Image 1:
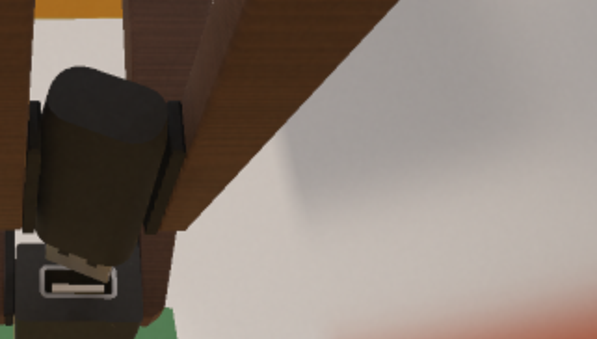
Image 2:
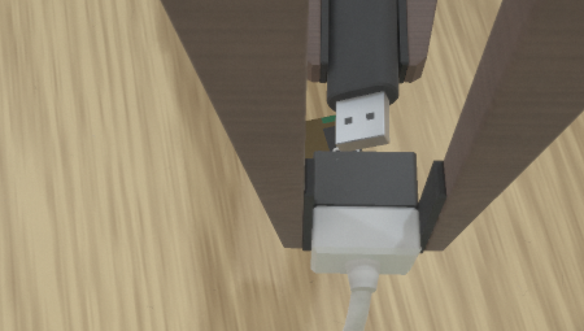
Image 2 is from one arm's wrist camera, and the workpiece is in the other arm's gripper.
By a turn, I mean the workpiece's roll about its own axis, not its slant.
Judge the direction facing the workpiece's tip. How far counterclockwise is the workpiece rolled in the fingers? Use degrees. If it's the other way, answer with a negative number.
24
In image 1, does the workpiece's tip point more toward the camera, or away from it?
away
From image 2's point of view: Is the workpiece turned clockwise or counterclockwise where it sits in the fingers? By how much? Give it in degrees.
24° counterclockwise
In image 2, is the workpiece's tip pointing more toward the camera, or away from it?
toward
